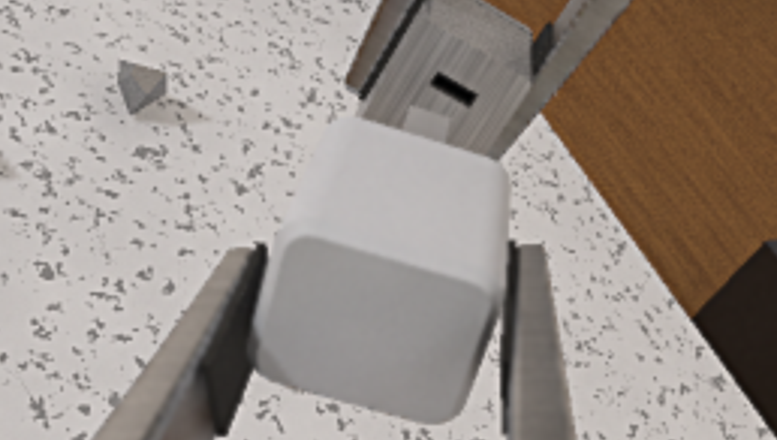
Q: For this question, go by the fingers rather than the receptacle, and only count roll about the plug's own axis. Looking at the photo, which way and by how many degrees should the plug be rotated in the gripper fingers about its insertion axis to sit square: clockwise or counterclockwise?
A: counterclockwise, 19.8°

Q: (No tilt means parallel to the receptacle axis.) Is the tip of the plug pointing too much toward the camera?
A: No

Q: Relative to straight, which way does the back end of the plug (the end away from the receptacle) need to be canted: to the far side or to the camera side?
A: Far side

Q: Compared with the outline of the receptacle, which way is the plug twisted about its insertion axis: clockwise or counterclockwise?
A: It's twisted counterclockwise.

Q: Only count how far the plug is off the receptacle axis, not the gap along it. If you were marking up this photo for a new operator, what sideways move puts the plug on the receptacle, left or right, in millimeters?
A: Right, 1.5 mm

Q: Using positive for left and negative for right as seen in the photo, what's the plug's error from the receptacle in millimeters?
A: +1.5 mm

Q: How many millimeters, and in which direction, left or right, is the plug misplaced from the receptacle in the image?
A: 1.5 mm, left
